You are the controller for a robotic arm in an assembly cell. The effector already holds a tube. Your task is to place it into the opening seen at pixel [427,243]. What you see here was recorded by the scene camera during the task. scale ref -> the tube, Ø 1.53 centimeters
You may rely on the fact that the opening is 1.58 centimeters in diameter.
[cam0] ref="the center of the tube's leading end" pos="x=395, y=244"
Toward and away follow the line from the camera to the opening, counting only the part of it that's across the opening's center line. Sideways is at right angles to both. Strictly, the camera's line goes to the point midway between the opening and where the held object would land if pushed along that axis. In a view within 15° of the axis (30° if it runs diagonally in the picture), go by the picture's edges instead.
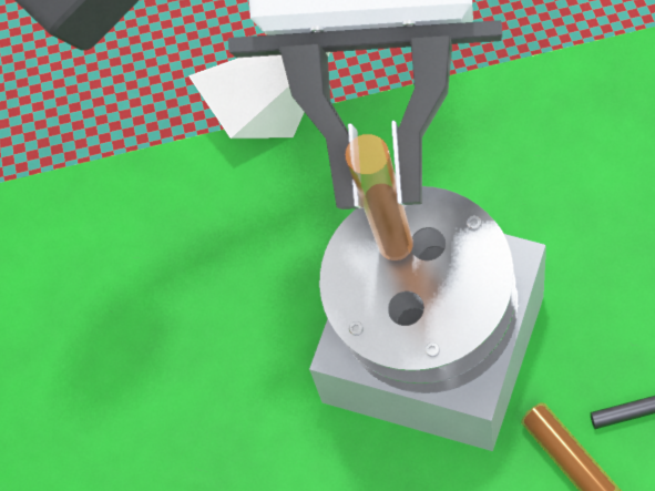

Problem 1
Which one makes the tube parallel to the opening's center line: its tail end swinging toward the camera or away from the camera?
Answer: Away
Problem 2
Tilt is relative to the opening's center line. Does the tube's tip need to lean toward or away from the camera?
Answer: It needs to lean toward the camera.
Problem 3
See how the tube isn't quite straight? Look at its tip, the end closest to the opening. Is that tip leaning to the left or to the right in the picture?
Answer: Left
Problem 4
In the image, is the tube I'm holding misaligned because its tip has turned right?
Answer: No
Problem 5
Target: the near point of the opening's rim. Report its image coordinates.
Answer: x=434, y=259
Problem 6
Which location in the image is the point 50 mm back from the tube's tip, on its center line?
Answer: x=382, y=203
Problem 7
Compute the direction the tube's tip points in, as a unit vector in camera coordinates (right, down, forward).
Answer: [-0.02, 0.29, 0.96]
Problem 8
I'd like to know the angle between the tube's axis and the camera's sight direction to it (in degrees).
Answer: 20°
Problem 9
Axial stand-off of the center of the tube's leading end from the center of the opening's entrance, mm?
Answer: 4.4 mm
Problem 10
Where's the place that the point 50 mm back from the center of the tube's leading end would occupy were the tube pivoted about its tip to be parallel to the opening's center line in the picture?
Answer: x=376, y=200
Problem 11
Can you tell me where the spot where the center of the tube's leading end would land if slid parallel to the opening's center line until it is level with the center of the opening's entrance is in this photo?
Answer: x=397, y=248
